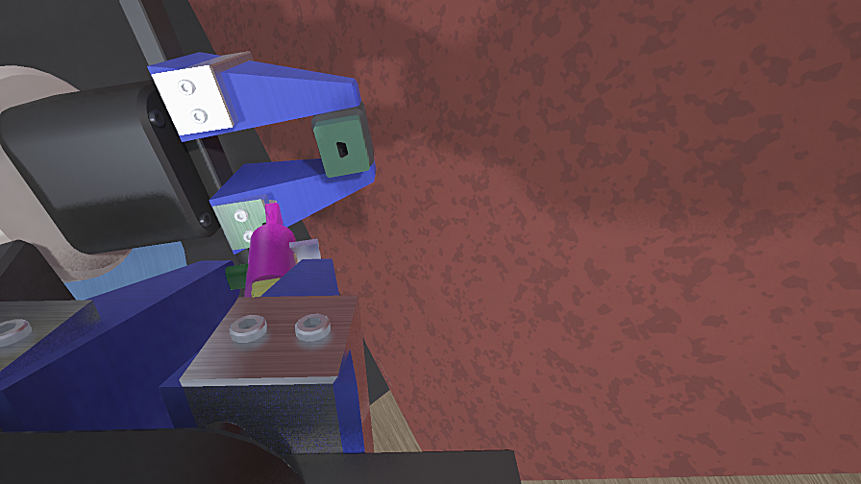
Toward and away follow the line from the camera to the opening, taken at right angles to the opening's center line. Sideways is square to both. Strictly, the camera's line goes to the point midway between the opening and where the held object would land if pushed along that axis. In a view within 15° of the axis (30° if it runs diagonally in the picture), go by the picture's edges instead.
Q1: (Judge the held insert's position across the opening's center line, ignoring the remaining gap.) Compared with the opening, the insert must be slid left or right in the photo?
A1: Right
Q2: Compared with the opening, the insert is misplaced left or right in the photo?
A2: Left
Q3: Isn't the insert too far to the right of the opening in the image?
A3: No
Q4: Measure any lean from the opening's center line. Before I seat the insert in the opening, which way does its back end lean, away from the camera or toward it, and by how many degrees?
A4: Away from the camera, by 2 degrees.
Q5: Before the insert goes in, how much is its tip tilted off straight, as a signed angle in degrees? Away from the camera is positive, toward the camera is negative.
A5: -2°
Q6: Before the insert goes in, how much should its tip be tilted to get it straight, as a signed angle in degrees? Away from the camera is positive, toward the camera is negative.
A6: +2°
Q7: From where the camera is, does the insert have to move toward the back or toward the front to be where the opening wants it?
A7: front
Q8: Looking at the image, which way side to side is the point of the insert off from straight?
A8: Left
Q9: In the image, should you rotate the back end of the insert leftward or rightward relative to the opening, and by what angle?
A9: Leftward, 10°
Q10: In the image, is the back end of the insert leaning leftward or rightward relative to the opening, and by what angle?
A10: Rightward, 10°
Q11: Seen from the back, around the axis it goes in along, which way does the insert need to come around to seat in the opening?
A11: Counterclockwise
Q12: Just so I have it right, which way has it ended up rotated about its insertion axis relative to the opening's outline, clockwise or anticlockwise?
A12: Clockwise
